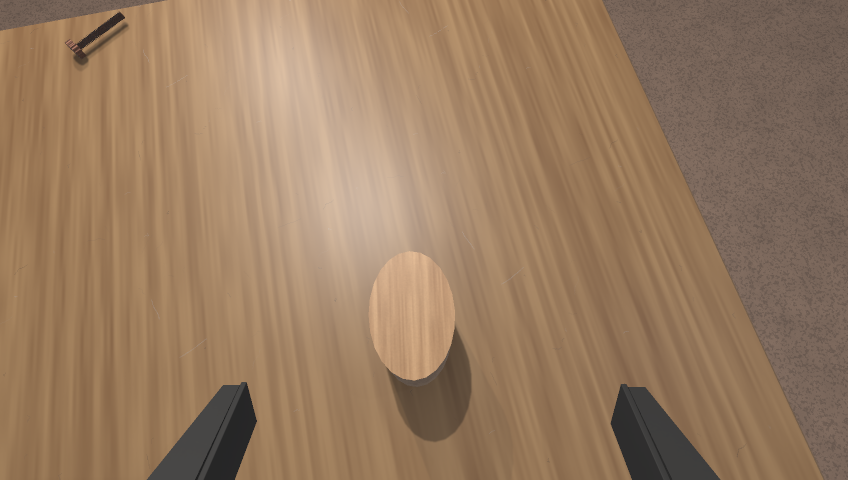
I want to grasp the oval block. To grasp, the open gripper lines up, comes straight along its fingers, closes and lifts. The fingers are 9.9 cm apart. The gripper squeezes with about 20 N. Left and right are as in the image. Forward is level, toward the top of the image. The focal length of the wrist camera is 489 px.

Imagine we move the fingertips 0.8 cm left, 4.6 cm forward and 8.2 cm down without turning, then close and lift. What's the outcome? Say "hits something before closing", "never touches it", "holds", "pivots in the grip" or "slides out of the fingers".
holds
